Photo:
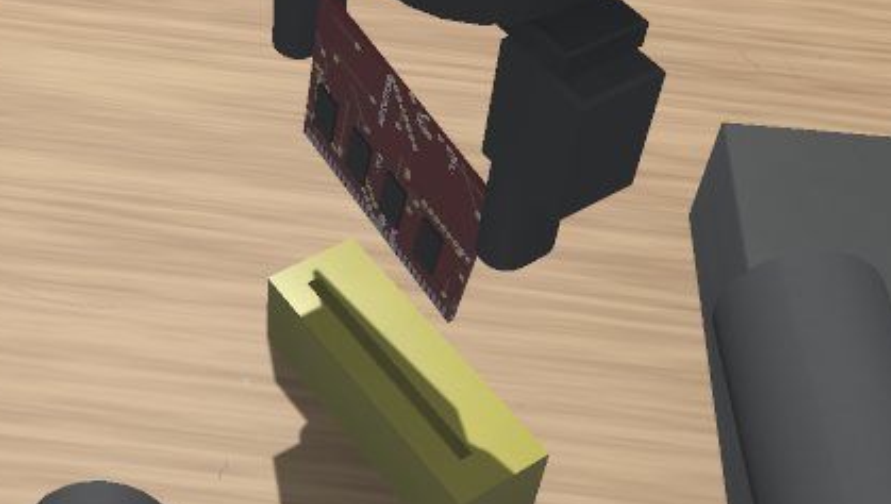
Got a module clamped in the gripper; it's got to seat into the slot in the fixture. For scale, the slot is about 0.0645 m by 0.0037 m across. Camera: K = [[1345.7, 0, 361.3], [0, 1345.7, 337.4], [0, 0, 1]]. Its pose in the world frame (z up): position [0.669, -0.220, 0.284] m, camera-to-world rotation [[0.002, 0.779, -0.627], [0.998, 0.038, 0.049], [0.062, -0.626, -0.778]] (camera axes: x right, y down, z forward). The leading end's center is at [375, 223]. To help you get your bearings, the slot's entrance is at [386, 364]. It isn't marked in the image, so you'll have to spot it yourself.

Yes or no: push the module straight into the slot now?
No. Swing the module's tail end 4 deg to the left and 11 deg further from the camera, pivoting on its leading end. Move the module 6 mm to the right and 23 mm nearer to the camera. Then push it straight in.
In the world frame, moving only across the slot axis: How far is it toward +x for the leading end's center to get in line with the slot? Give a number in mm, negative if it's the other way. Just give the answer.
24
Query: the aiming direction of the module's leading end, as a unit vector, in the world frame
[-0.19, -0.05, -0.98]
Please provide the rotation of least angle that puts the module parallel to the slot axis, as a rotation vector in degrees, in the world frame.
[3, -11, 0]
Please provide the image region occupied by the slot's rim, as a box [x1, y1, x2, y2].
[306, 277, 472, 460]
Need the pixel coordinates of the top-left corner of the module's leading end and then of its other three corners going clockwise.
[305, 135], [310, 133], [450, 317], [445, 320]
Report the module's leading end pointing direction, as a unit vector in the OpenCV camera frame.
[-0.12, 0.46, 0.88]
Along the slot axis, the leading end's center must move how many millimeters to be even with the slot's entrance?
25 mm
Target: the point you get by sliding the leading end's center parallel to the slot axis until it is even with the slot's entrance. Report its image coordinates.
[369, 290]
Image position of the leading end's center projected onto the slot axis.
[394, 298]
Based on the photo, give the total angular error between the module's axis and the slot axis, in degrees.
12
